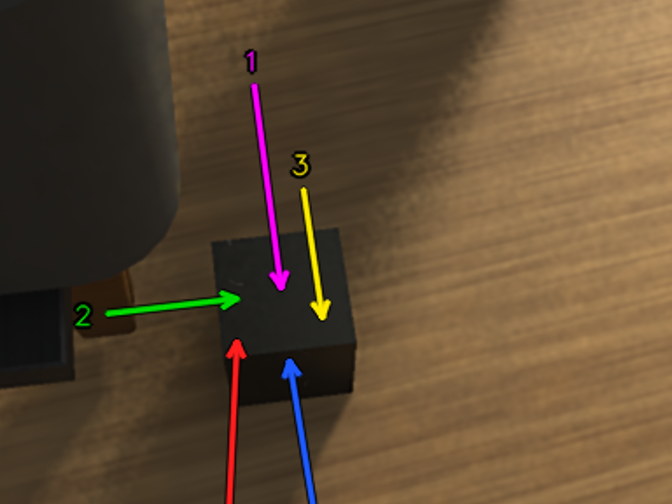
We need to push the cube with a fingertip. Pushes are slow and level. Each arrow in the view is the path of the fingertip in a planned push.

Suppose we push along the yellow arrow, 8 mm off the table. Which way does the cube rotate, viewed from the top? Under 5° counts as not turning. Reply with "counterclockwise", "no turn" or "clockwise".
clockwise
